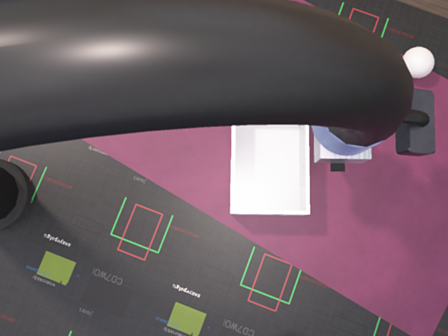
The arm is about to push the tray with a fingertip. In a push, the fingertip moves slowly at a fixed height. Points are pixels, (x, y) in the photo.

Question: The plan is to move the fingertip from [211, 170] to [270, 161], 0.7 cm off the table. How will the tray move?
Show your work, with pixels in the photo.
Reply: In the photo, it goes mostly right.
The center of mass is at [267, 160].
The push's line passes through the center of mass.
Pushing right, through the center of mass, slides it with almost no turn.
Answer: It slides along with almost no turn.
